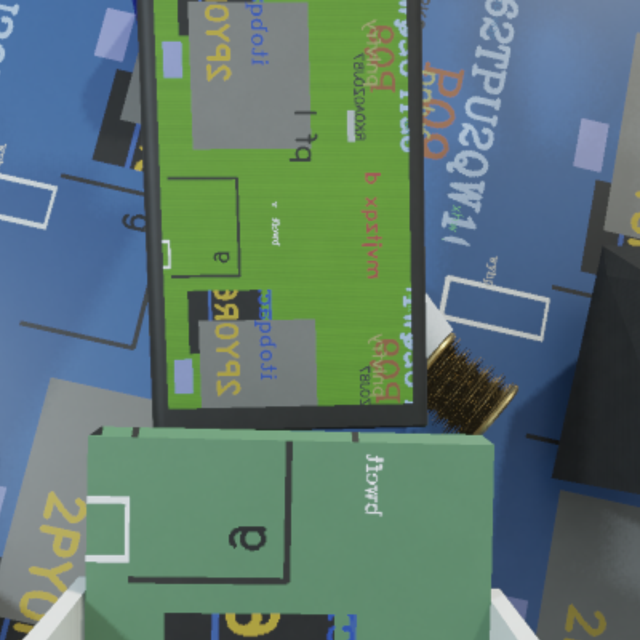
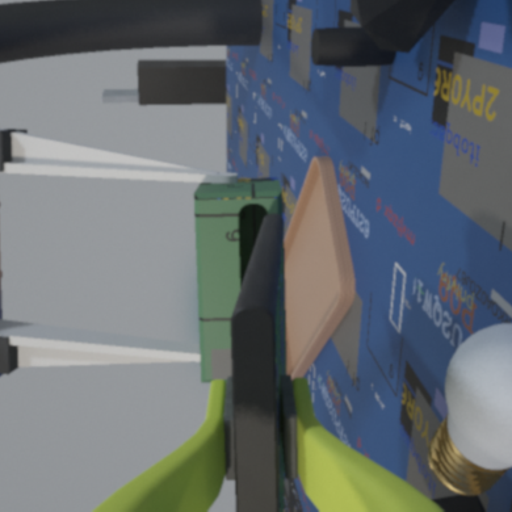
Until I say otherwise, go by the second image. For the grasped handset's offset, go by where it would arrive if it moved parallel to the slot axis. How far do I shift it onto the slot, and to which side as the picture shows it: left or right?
7.1 mm to the left
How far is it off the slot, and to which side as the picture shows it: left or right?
7.1 mm to the right
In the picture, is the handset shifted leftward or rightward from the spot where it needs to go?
It's shifted rightward.
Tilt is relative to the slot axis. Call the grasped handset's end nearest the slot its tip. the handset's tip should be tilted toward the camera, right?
yes
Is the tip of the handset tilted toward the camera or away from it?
away
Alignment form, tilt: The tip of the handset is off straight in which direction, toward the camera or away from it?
The tip is off straight by 3° away from the camera.
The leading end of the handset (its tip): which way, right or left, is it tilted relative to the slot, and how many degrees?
Right, 3°
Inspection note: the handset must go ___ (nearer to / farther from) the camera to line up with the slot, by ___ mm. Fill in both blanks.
Nearer to, 2.2 mm
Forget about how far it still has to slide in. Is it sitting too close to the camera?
No
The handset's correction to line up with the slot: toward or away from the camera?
Toward
